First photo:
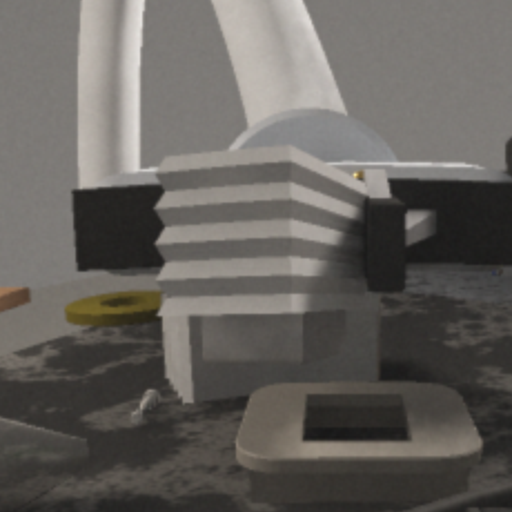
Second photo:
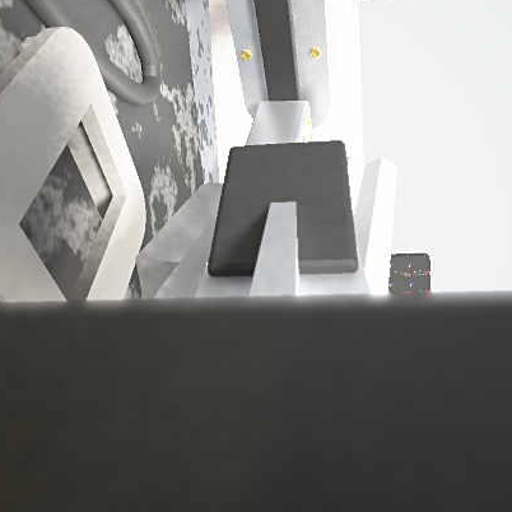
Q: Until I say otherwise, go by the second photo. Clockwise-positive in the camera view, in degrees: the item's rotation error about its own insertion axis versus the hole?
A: 16°
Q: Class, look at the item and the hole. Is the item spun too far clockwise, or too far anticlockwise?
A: clockwise
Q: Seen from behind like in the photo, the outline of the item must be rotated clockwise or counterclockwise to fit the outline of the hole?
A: counterclockwise
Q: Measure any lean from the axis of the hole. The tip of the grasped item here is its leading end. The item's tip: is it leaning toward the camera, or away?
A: away
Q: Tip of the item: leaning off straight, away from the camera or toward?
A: Away
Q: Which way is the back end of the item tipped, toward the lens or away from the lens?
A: Toward the lens
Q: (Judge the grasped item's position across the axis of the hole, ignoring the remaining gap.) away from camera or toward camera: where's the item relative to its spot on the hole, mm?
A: away from camera, 11.8 mm
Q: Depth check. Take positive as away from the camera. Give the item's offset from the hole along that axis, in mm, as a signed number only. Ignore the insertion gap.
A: +11.8
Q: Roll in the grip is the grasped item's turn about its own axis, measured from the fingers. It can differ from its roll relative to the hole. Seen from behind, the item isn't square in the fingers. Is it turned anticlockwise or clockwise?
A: clockwise
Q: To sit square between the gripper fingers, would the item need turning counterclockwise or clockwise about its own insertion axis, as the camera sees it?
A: Counterclockwise
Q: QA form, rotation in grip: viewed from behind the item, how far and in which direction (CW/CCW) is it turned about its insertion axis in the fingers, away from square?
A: 16° CW
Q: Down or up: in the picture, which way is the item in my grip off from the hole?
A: down
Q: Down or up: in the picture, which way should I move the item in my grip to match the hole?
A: up
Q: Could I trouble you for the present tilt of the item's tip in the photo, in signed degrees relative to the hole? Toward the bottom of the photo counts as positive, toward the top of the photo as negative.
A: -7°
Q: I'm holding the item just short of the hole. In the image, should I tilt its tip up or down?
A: Down
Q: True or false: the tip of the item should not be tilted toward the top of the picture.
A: True
